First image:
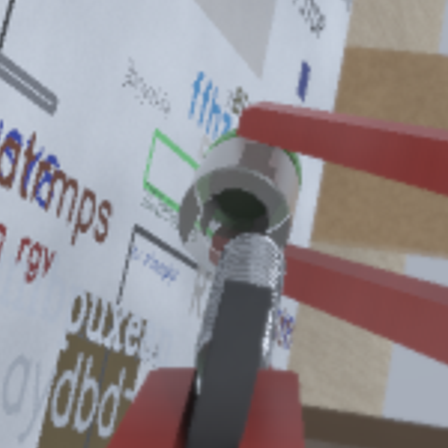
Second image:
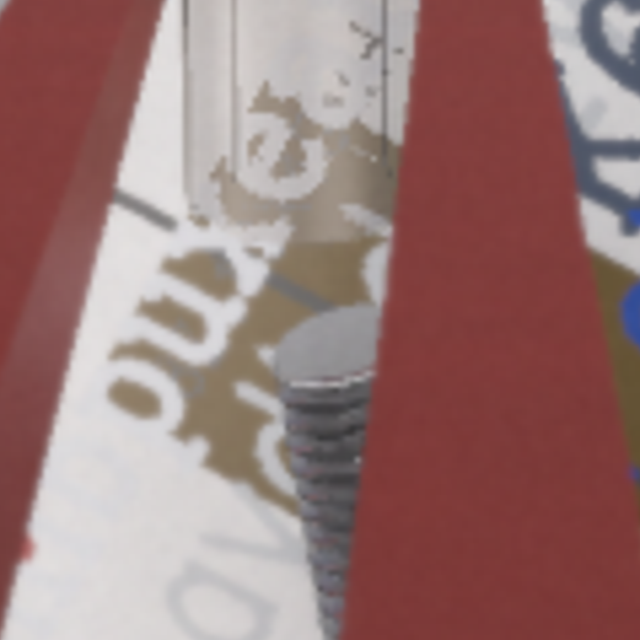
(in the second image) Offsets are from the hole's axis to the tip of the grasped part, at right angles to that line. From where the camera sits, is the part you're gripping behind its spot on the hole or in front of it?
In front

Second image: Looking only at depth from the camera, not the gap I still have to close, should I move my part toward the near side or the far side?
Toward the far side.

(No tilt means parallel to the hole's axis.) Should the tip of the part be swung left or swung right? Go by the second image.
It should be swung right.

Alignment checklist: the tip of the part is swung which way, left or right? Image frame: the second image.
left

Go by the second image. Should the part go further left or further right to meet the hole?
left
